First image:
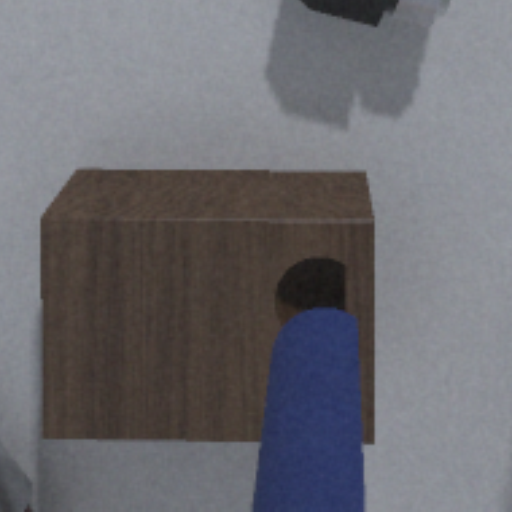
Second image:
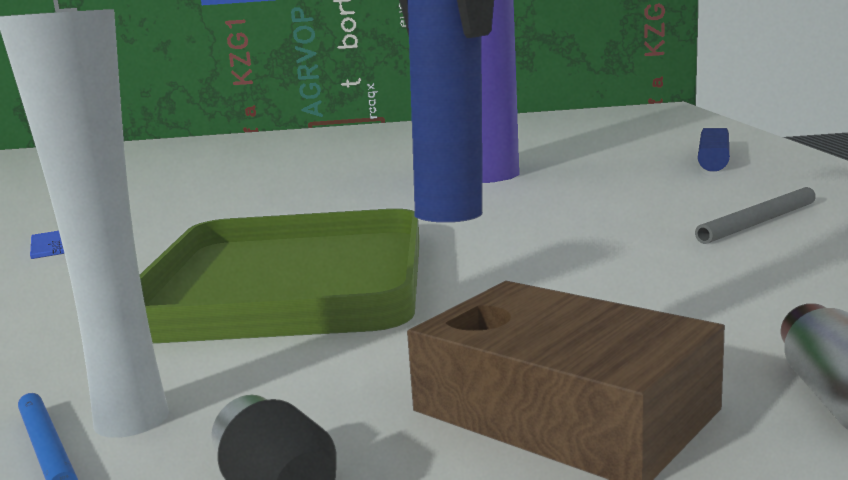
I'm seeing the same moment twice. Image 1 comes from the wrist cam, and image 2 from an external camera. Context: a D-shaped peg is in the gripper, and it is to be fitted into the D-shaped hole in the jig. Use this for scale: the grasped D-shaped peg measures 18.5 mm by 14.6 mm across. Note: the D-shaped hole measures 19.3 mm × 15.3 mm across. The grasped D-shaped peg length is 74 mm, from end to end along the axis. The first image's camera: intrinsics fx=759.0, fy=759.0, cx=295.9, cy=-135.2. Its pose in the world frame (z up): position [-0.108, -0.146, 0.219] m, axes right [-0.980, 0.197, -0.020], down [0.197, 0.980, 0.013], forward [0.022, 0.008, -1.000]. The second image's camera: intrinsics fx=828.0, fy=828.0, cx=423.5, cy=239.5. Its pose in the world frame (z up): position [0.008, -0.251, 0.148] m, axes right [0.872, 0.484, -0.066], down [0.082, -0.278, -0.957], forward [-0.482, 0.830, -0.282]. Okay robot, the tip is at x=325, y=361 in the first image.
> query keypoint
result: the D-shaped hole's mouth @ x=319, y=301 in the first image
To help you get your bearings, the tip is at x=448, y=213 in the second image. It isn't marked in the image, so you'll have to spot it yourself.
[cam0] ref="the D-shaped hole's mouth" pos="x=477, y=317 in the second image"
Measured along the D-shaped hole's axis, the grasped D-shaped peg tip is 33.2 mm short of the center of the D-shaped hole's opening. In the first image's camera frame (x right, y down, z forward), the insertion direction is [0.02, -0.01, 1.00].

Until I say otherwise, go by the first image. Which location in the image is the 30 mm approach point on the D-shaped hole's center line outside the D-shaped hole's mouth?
x=321, y=403

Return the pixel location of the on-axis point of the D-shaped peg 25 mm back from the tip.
x=323, y=487

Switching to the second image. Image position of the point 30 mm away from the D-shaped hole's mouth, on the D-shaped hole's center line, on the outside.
x=472, y=216

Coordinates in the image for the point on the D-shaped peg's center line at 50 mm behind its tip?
x=444, y=20

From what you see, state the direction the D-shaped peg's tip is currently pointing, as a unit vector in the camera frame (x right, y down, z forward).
[0.03, 0.96, 0.29]

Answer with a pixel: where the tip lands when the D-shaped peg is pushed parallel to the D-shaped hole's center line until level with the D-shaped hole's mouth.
x=455, y=328

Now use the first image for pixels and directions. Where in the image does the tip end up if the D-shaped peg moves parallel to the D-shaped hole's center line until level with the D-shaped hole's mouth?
x=322, y=257

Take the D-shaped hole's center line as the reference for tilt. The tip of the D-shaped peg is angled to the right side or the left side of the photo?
It is angled to the right side.

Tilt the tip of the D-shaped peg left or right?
Left

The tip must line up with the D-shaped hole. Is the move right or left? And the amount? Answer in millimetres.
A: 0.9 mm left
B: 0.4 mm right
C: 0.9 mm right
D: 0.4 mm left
A

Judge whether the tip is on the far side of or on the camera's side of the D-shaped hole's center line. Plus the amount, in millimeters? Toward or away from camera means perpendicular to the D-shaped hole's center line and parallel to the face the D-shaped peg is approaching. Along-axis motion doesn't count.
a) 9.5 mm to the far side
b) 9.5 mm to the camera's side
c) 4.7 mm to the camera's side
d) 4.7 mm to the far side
b

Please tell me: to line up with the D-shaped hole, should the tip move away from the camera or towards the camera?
away

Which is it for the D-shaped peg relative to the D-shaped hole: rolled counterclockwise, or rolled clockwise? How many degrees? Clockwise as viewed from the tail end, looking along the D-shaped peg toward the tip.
0 degrees

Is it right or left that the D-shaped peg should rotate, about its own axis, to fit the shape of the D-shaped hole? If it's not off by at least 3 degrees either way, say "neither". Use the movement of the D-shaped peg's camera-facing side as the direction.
neither
